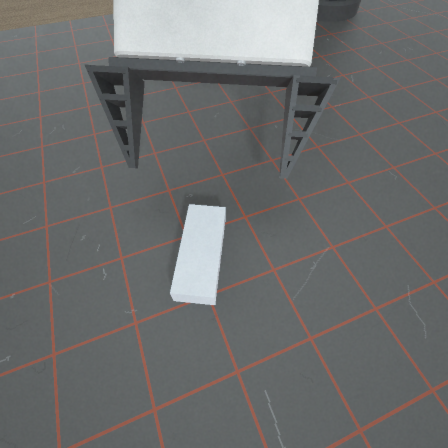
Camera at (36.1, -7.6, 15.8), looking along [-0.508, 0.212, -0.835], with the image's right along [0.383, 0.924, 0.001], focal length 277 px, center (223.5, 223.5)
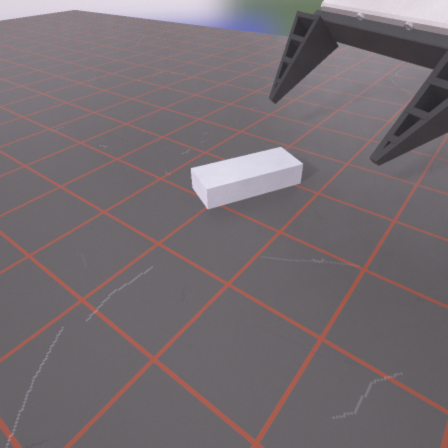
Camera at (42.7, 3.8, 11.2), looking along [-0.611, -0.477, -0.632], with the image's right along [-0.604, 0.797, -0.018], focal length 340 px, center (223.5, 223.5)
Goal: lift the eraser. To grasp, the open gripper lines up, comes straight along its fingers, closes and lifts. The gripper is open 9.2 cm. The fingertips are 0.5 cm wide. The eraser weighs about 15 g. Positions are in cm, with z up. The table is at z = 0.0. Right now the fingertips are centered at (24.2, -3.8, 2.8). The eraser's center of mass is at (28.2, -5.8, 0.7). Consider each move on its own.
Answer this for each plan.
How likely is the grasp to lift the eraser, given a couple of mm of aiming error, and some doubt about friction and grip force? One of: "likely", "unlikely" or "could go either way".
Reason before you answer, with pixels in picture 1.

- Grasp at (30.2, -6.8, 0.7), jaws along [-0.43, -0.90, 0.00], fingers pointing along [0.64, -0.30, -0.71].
Open fingertips: (115, 280) and (276, 288)
Their height above the table: 0.7 cm
Way in: clear.
The fingers overlap it by 1.0 cm from their tips.
Width at the pads: 2.4 cm
Once gripped, the pads press on it head-on.
Weight: about 15 g
Center of mass: (201, 251)
The pads can hold that.
Answer: likely

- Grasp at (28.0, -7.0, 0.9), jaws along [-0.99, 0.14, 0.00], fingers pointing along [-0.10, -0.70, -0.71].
Open fingertips: (168, 195) and (195, 330)
Their height above the table: 0.9 cm
Way in: clear.
The fingers overlap it by 0.9 cm from their tips.
They meet a corner or a slope.
That's too steep for friction to hold.
Answer: unlikely

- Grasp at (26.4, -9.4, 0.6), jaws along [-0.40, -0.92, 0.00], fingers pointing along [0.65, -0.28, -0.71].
Open fingertips: (62, 246) and (210, 248)
Their height above the table: 0.6 cm
Way in: a finger hits the eraser at (210, 228).
Answer: unlikely

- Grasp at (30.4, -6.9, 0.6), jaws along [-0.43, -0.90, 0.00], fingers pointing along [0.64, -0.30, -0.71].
Open fingertips: (116, 285) and (277, 293)
Their height above the table: 0.6 cm
Way in: clear.
The fingers overlap it by 1.2 cm from their tips.
Width at the pads: 2.4 cm
Once gripped, the pads press on it head-on.
Weight: about 15 g
Center of mass: (201, 251)
The pads can hold that.
Answer: likely

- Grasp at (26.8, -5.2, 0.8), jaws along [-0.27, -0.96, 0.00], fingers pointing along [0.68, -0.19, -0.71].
Open fingertips: (129, 236) and (272, 222)
Their height above the table: 0.8 cm
Way in: clear.
The fingers overlap it by 0.9 cm from their tips.
Width at the pads: 2.6 cm
Once gripped, the pads press on it about 10° from head-on.
Weight: about 15 g
Center of mass: (201, 251)
The pads can hold that.
Answer: likely
